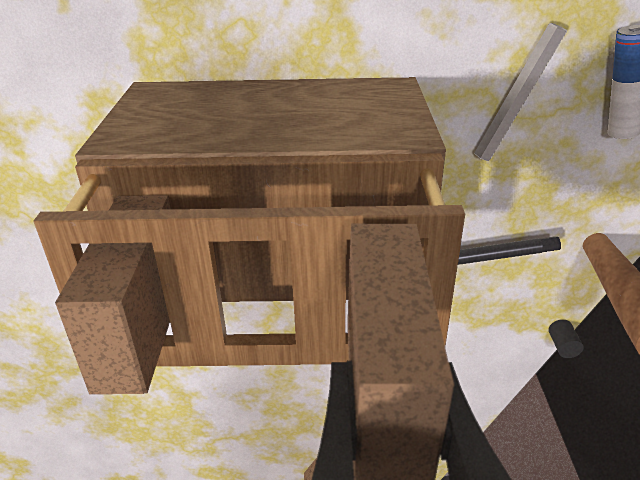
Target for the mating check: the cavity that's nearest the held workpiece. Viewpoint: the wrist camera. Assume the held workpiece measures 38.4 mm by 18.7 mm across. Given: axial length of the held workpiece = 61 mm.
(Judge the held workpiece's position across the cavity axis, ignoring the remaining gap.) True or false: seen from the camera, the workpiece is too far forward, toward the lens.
True

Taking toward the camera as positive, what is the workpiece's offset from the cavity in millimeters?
15 mm

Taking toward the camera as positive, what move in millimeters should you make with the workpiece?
-15 mm
